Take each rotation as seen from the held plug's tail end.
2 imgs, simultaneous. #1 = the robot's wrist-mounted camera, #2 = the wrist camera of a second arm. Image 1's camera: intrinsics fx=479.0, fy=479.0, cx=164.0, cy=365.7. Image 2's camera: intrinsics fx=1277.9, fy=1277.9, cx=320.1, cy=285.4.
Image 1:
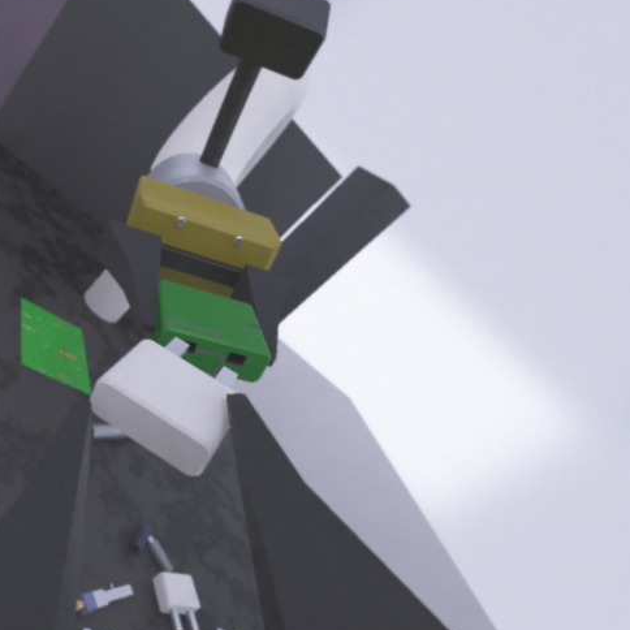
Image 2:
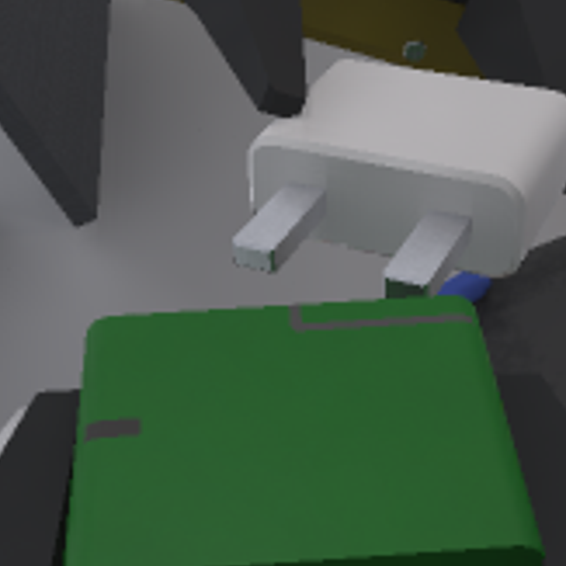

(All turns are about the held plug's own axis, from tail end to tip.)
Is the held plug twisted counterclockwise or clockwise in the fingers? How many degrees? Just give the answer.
Clockwise, 23°
